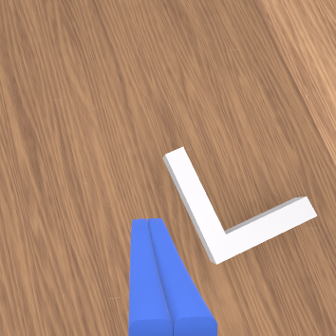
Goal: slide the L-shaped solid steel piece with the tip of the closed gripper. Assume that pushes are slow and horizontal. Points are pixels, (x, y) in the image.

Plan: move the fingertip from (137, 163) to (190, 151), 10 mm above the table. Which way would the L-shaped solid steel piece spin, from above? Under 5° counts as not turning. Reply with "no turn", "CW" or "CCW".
CW
